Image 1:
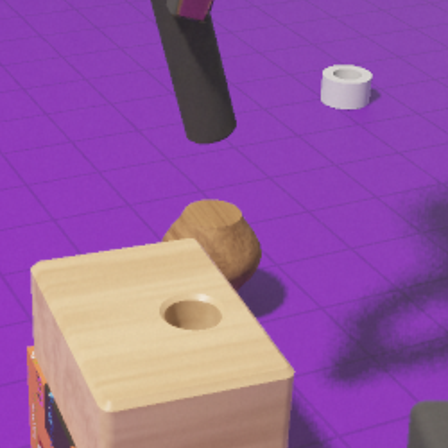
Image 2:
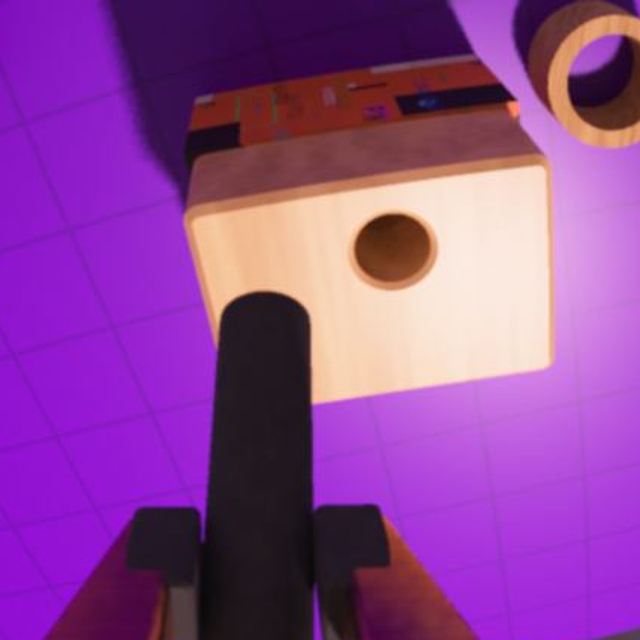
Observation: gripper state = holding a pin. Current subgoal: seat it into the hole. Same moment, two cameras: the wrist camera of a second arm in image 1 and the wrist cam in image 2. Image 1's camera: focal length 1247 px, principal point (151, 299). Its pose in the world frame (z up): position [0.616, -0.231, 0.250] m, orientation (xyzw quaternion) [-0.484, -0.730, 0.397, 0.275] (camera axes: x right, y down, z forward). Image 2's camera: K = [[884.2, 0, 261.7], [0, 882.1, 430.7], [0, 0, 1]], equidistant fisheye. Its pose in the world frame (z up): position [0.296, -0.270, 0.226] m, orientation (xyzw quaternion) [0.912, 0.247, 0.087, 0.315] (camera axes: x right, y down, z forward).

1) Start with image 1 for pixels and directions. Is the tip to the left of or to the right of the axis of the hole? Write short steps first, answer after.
Tip at (212, 133), hole at (193, 311)
Gap along the axis ≈ 39.0 mm
Pushed straight in, it lands at (206, 261)
Its miss has a component of 11.1 px to the right
Scale that way ≈ 3.69 px/mm
Offset = 11.1 / 3.69 = 3.0 mm
=> Right
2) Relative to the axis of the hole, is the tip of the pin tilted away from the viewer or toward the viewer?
Away
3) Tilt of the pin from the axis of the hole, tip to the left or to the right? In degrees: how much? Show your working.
Tip at (212, 133)
30 mm back along its center line: (185, 28)
If it were straight, that would be at (217, 24)
The difference has a component of 31.5 px to the left
At about 3.99 px/mm, that's 31.5 / 3.99 = 7.9 mm
Its rear end leans asin(7.9 / 30) = 15° that way, so its tip points to the right
=> 15° right
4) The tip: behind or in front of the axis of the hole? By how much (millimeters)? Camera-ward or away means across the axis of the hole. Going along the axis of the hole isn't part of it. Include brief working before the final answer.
Image 1: tip at (212, 133), hole at (193, 311)
Image 2: tip at (265, 317), hole at (393, 251)
Let g be the gap along the axis, d the offset away from image 1's camera, and s the offset to the right in image 1
s ≈ 3.0 mm
In image 1 it looks 46.9 mm out along the axis: 0.84 g + 0.54 d = 46.9
In image 2 it looks -21.1 mm across the axis (right is positive): -0.87 d + 0.5 s = -21.1
Solving: g = 39.1 mm, d = 26.0 mm
=> 26.0 mm behind
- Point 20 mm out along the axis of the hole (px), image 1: (195, 245)
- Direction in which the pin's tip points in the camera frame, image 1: [0.25, 0.81, 0.53]
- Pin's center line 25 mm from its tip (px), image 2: (261, 453)
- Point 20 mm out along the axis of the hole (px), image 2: (408, 302)
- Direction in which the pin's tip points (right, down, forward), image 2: [0.02, -0.80, 0.60]
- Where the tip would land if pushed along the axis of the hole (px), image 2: (264, 212)
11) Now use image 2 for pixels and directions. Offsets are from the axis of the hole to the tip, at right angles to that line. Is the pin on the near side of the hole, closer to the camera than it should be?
Yes
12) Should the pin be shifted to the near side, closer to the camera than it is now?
No
